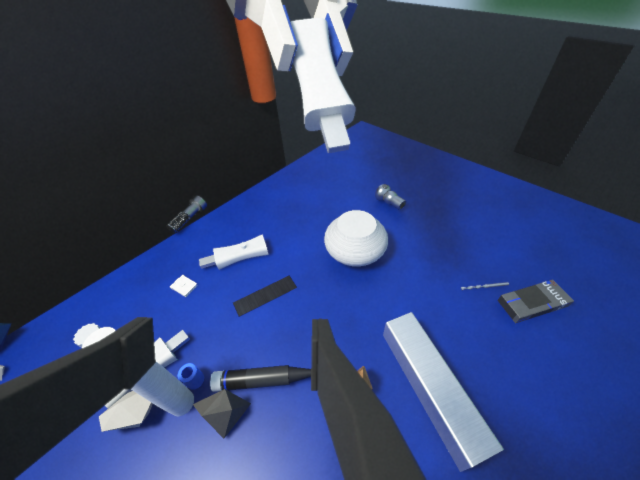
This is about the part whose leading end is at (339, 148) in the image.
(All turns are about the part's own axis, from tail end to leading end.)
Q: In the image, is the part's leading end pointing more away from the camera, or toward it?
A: Toward
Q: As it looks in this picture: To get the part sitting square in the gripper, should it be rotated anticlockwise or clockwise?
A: Clockwise
